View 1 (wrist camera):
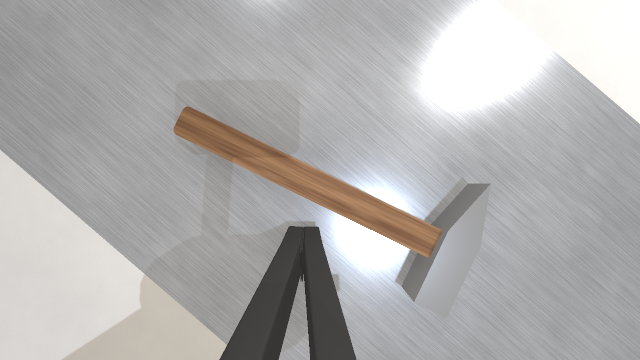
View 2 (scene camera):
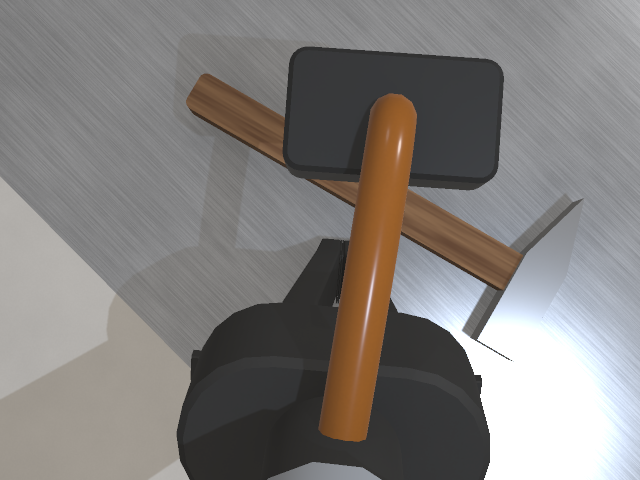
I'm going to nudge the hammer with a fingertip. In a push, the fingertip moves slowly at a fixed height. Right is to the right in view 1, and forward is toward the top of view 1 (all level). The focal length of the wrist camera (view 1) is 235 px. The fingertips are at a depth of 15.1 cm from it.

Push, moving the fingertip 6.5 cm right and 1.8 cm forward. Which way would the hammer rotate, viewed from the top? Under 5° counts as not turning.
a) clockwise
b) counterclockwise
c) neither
a
